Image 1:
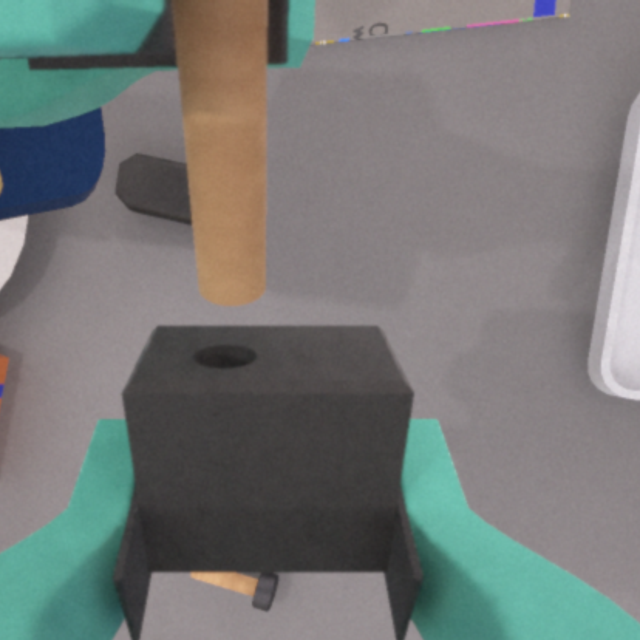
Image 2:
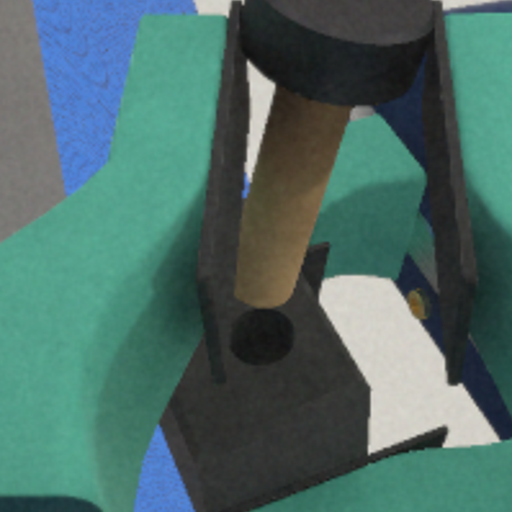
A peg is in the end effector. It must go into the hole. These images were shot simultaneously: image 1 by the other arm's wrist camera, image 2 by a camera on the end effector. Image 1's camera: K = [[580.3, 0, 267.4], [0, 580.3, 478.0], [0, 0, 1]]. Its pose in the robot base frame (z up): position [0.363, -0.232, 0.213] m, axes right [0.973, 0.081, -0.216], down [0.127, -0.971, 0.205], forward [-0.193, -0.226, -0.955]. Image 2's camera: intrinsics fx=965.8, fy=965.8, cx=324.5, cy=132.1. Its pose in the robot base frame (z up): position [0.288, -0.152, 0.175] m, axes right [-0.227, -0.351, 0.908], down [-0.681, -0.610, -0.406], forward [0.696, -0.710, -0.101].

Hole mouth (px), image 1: (225, 356)
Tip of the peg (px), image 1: (232, 287)
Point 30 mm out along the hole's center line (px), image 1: (210, 5)
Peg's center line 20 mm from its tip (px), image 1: (221, 47)
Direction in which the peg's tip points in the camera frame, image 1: [-0.01, 0.65, 0.76]
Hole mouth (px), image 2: (261, 336)
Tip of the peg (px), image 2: (259, 281)
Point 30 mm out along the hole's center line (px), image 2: (241, 128)
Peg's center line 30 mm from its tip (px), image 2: (334, 26)
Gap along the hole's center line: 8 mm
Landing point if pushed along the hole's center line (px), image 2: (263, 325)
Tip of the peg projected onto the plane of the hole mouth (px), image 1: (234, 358)
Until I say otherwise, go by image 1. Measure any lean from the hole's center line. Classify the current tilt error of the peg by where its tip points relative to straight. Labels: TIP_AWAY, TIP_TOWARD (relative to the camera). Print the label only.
TIP_AWAY
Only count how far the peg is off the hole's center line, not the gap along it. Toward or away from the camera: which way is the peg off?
Toward the camera
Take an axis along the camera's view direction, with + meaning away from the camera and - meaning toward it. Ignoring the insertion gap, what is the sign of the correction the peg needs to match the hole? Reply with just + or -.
+
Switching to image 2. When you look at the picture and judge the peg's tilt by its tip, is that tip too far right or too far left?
The tip is too far left.
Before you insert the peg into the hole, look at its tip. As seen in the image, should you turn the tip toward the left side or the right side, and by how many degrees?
The right side, 15 degrees
